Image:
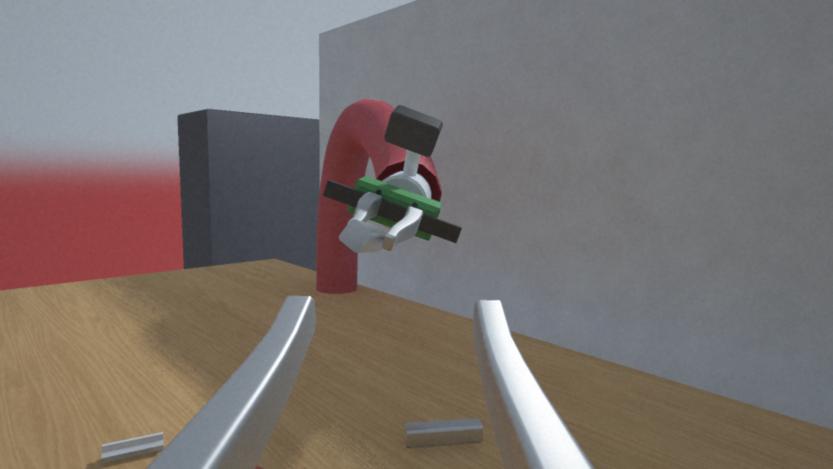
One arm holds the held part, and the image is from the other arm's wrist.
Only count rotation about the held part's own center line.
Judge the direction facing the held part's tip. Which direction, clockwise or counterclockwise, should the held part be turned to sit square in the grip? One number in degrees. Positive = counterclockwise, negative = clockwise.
19
